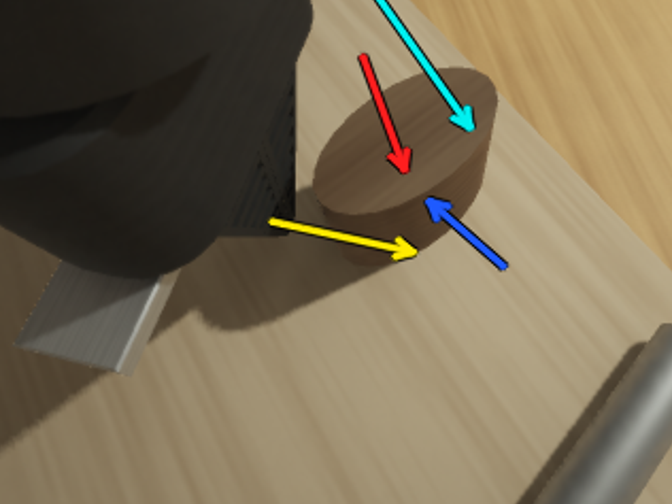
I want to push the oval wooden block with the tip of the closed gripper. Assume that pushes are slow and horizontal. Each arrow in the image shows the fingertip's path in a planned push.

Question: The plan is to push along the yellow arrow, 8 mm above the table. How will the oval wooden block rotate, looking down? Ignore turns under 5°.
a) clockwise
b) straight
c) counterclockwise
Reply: c
